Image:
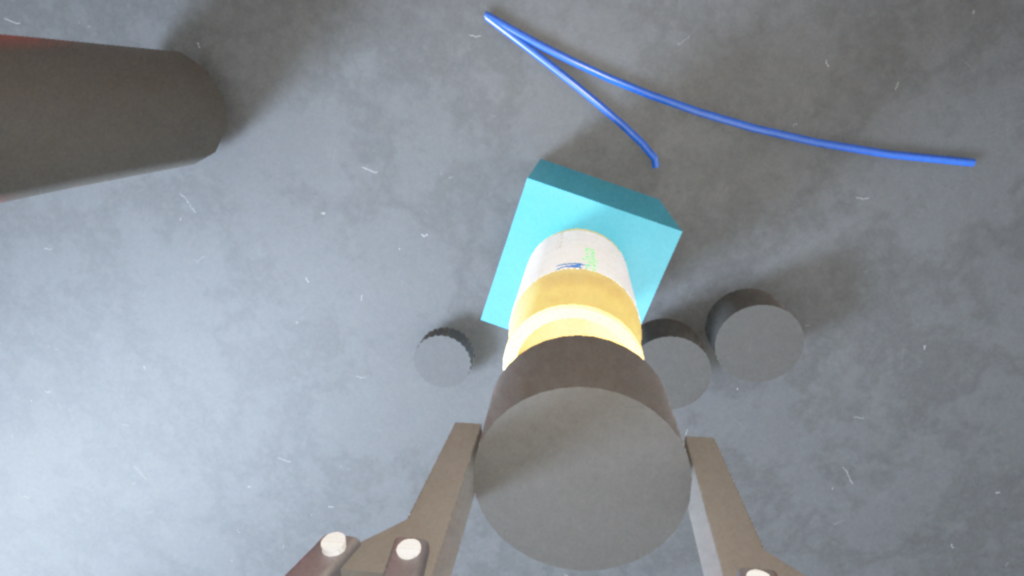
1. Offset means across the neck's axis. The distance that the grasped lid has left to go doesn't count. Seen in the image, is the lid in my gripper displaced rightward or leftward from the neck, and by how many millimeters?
Rightward, 2.1 mm

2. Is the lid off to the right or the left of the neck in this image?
The right

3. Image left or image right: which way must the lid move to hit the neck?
Image left

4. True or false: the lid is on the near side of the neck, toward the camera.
False

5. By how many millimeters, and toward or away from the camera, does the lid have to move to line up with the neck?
0.9 mm toward the camera.
